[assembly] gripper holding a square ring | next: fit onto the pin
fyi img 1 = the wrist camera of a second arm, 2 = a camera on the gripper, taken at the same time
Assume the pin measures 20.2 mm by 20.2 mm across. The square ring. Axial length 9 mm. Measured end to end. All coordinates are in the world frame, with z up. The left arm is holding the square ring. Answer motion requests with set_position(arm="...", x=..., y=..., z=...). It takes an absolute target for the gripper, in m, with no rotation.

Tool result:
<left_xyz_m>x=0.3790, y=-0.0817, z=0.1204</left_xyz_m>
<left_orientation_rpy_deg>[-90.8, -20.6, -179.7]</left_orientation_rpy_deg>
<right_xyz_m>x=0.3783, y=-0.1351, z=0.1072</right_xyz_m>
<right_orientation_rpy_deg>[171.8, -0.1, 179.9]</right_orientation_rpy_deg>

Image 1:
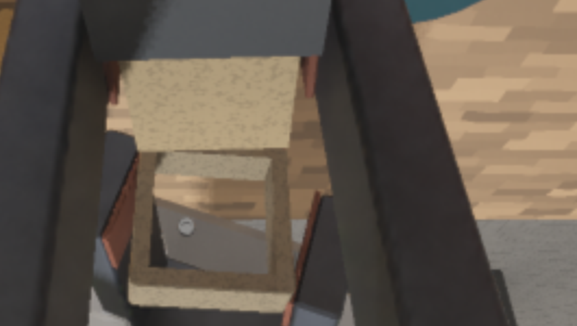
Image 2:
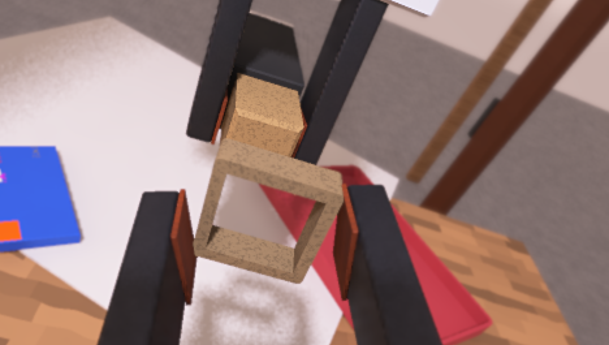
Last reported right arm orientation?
[171.8, -0.1, 179.9]
